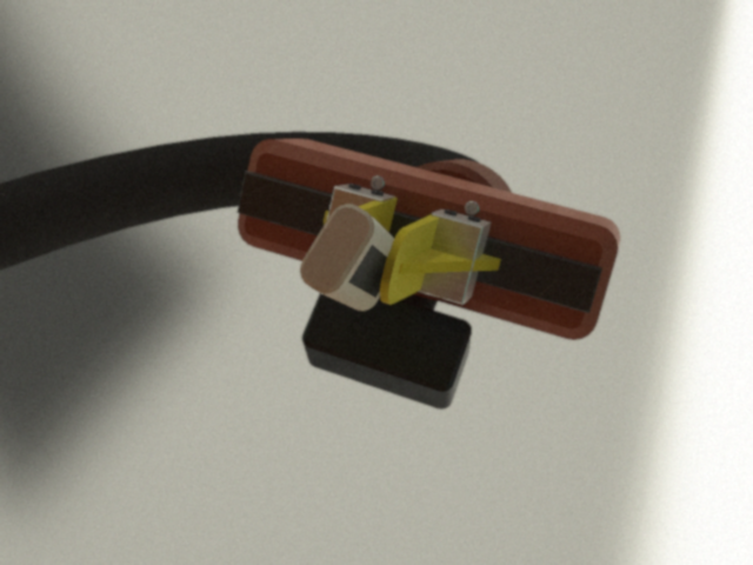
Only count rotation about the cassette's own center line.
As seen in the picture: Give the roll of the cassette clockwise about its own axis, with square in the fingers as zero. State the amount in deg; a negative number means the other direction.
15.2

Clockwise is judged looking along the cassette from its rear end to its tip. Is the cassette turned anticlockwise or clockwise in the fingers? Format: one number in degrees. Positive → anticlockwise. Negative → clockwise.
15.2

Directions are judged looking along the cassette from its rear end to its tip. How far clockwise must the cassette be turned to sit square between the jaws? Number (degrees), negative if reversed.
15.2
